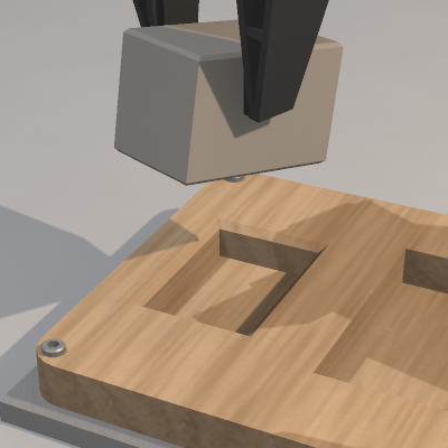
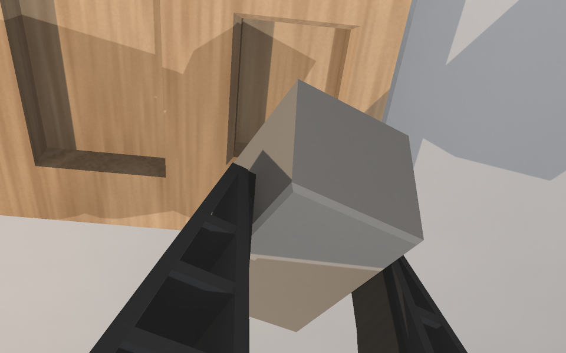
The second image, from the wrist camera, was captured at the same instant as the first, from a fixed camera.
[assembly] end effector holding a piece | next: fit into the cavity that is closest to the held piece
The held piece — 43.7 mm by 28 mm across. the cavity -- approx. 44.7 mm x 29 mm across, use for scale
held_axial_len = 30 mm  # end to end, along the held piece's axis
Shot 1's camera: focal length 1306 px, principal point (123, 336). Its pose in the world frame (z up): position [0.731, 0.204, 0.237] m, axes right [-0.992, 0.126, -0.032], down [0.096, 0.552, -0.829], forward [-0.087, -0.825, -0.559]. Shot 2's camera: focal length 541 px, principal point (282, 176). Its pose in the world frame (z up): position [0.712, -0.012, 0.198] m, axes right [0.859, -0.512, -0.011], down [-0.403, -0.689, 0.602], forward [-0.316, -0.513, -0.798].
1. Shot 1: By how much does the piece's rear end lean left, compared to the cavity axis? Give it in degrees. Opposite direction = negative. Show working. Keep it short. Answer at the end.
Leading end at (220, 157)
20 mm back along its center line: (229, 76)
If it were straight, that would be at (221, 80)
The difference has a component of 8.7 px right
At about 4.27 px/mm, that's 8.7 / 4.27 = 2.0 mm
Its rear end leans asin(2.0 / 20) = 6° that way, so its leading end points left
Answer: -6

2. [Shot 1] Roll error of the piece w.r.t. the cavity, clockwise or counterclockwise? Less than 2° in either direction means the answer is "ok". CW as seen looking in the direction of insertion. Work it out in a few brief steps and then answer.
Across its leading end, its midline runs from (151, 168) to (283, 147)
Matched to the cavity, that would run from (181, 178) to (255, 138)
So it's rolled about 25° clockwise
Answer: Clockwise

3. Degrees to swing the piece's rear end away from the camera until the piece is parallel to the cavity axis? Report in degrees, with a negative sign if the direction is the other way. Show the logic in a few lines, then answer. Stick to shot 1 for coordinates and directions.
Leading end at (220, 157)
20 mm back along its center line: (229, 76)
If it were straight, that would be at (221, 80)
The difference has a component of 5.1 px away from the camera
At about 1.69 px/mm, that's 5.1 / 1.69 = 3.0 mm
Its rear end leans asin(3.0 / 20) = 9° that way, so its leading end points towards the camera
Answer: -9

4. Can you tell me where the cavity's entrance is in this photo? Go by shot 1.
(232, 272)

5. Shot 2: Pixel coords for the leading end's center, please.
(300, 165)

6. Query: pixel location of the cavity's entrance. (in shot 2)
(287, 101)

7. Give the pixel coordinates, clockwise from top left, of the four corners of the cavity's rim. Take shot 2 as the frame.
(241, 20), (351, 32), (325, 169), (232, 160)

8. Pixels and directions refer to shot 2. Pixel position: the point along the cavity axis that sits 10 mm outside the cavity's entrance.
(287, 120)

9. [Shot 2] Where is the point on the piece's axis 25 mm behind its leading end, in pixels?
(296, 253)

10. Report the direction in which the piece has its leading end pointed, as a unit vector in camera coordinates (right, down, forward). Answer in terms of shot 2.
[0.06, -0.73, 0.68]

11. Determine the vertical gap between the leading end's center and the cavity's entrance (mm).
32.7 mm

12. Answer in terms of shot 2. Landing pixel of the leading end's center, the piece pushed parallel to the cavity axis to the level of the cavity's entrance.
(298, 98)

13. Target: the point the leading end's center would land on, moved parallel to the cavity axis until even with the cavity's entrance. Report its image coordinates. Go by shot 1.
(219, 272)

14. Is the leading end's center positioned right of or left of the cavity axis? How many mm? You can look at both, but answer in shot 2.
Right, 3.3 mm

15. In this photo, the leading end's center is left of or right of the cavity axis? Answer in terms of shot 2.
Right

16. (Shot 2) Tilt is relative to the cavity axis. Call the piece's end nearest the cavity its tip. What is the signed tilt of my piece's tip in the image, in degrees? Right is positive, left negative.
3°

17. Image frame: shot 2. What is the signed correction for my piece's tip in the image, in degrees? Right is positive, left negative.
-3°
